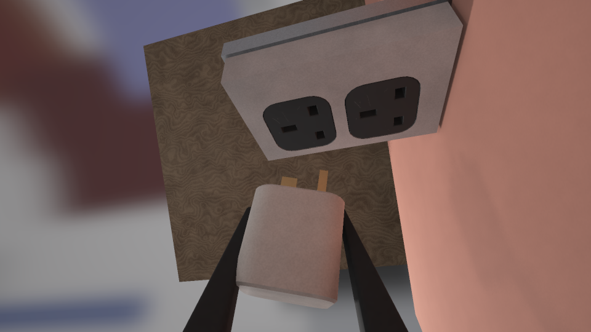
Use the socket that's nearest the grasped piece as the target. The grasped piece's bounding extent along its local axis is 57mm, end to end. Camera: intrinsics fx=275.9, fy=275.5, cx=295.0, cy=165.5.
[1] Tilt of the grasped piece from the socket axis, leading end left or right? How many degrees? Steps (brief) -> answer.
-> Leading end at [304, 180]
50 mm back along its center line: [287, 280]
If it were straight, that would be at [307, 280]
The difference has a component of 20.3 px left
At about 2.31 px/mm, that's 20.3 / 2.31 = 8.8 mm
Its rear end leans asin(8.8 / 50) = 10° that way, so its leading end points right
=> 10° right
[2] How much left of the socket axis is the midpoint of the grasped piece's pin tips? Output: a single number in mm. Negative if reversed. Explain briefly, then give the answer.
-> Leading end at [304, 180], socket at [301, 126]
Gap along the axis ≈ 37.0 mm
Pushed straight in, it lands at [302, 127]
Its miss has a component of 0.7 px right
Scale that way ≈ 1.66 px/mm
Offset = 0.7 / 1.66 = 0.4 mm
=> -0.4
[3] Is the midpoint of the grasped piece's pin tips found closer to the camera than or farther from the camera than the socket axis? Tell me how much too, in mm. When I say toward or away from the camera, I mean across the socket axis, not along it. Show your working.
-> Leading end at [304, 180], socket at [301, 126]
Gap along the axis ≈ 37.0 mm
Pushed straight in, it lands at [302, 127]
Its miss has a component of 1.0 px farther from the camera
Scale that way ≈ 1.11 px/mm
Offset = 1.0 / 1.11 = 0.9 mm
=> 0.9 mm farther
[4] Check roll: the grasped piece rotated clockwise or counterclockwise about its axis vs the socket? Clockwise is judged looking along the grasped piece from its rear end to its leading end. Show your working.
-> Across its leading end, its midline runs from [282, 177] to [325, 183]
Matched to the socket, that would run from [283, 180] to [325, 180]
So it's rolled about 15° clockwise
=> clockwise
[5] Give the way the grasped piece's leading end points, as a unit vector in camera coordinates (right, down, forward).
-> [0.16, -0.85, 0.51]
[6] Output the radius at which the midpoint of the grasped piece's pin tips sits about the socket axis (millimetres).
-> 1.0
